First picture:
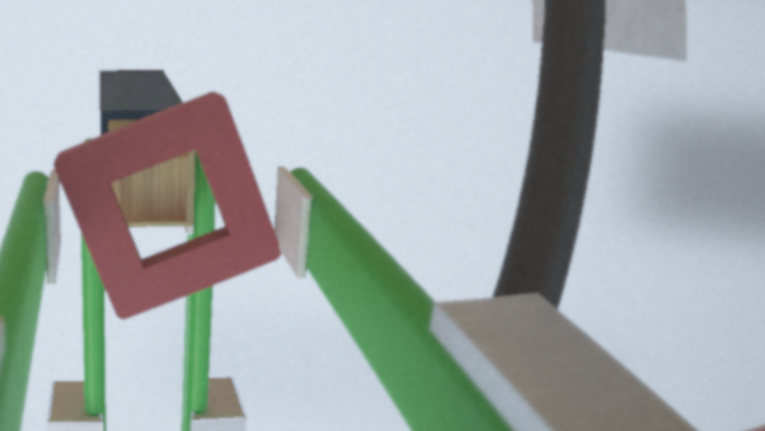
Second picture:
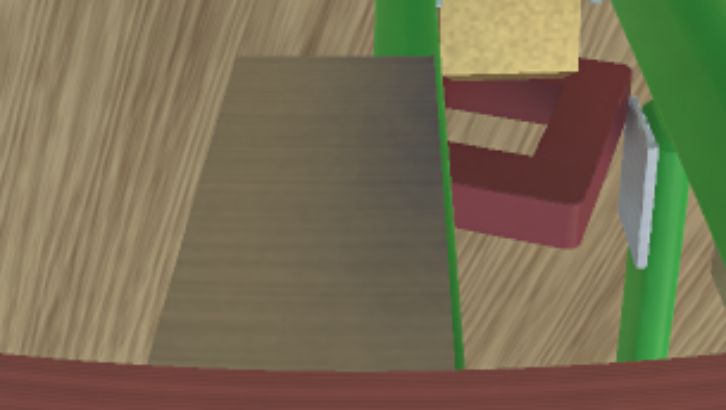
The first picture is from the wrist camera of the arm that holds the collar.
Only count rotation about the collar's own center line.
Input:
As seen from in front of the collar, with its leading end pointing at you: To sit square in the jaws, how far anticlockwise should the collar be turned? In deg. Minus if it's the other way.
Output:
21.2
